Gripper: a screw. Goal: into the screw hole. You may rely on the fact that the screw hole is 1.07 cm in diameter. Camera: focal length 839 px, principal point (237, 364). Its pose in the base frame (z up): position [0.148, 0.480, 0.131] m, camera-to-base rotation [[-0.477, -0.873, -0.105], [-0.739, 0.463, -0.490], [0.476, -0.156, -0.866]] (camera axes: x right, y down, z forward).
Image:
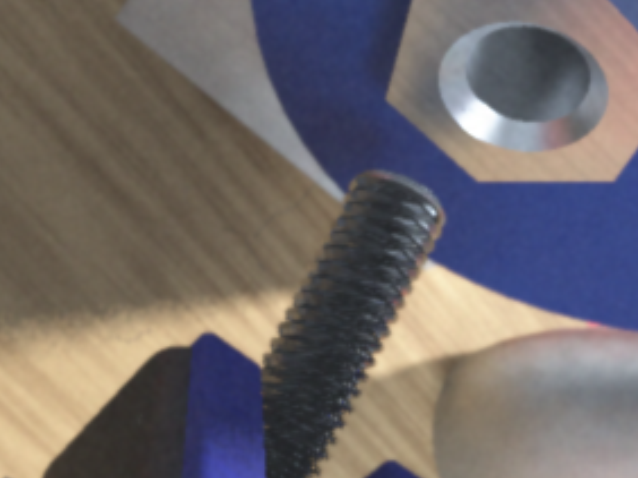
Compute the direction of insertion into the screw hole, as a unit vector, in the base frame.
[0.49, -0.87, 0.00]
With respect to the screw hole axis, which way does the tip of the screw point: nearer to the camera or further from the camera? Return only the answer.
nearer
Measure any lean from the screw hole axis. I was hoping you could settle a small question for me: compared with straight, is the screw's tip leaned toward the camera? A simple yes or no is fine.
Yes
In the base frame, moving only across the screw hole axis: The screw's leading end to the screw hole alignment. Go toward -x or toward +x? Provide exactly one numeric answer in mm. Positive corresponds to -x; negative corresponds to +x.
0
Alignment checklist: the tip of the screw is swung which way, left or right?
right
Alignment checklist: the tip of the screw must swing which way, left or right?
left
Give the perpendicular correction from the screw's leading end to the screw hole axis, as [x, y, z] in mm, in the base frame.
[0.1, 0.1, 12.8]
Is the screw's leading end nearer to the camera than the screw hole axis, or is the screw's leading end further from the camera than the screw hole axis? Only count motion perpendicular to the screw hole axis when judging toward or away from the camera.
further
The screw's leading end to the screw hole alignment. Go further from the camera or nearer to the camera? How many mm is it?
nearer, 11 mm
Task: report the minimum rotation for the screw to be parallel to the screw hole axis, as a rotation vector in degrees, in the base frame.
[9, 5, -2]
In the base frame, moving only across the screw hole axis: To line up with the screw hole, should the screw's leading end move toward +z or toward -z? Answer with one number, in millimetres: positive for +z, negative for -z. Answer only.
13
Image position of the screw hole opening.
(520, 91)
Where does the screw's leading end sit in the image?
(400, 198)
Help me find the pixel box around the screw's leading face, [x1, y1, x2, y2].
[355, 168, 447, 226]
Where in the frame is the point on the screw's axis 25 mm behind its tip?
(285, 427)
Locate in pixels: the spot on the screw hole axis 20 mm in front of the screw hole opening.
(447, 275)
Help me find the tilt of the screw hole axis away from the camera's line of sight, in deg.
44.8°
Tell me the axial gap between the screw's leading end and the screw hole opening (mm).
7 mm
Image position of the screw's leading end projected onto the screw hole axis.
(497, 147)
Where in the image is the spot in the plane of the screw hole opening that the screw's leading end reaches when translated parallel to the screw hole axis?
(422, 149)
